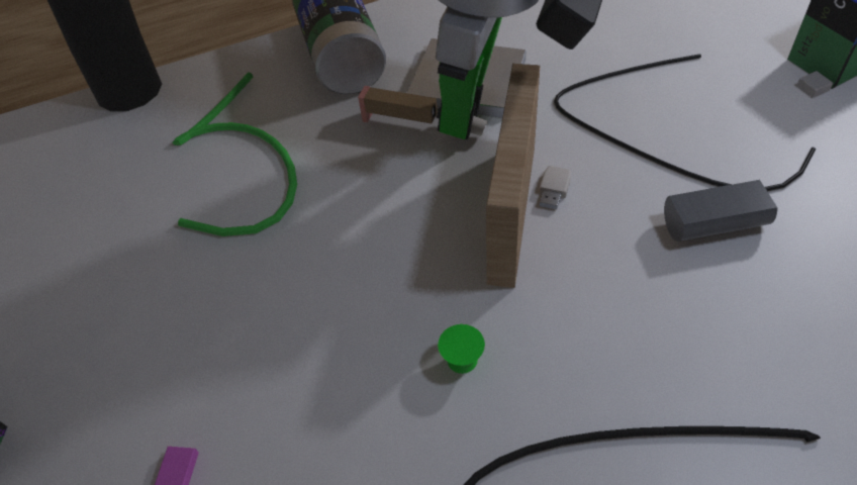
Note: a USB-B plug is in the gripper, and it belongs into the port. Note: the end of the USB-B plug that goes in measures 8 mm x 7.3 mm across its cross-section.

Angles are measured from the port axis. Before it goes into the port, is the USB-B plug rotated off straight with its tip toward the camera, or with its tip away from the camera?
It's rotated with its tip toward the camera.
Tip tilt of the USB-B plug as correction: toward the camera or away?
As correction, the tip should be tilted 10° away from the camera.
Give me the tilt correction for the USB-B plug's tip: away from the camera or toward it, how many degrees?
Away from the camera, 10°
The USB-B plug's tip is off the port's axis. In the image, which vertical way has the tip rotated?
Up
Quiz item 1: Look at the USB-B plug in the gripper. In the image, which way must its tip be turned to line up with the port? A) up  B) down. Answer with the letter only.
B
